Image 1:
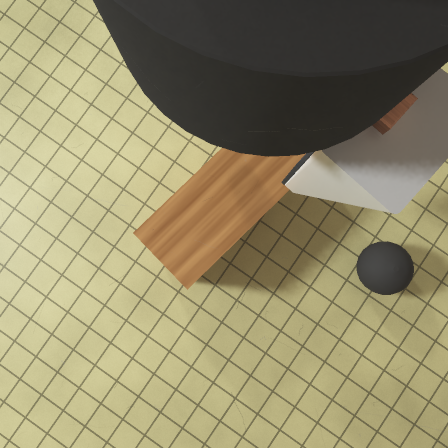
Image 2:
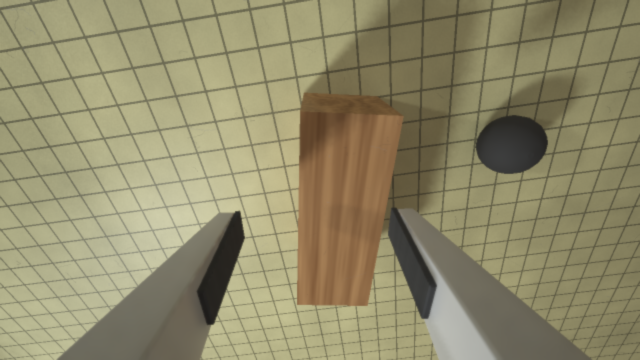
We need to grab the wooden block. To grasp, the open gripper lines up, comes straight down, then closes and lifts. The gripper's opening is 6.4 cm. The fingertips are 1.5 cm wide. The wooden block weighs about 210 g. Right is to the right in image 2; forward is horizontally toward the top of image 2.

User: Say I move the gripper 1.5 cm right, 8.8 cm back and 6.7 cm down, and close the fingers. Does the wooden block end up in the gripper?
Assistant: Yes

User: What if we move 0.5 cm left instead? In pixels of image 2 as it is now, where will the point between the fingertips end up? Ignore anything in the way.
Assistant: [305, 222]

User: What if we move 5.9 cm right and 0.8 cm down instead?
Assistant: [442, 210]

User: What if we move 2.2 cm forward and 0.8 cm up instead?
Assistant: [316, 187]

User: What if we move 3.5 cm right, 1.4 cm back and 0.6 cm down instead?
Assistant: [388, 237]

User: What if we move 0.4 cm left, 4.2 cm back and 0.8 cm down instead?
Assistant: [309, 277]

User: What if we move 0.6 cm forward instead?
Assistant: [316, 210]

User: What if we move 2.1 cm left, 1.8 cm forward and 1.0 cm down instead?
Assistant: [268, 176]

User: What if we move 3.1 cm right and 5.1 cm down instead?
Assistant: [366, 172]
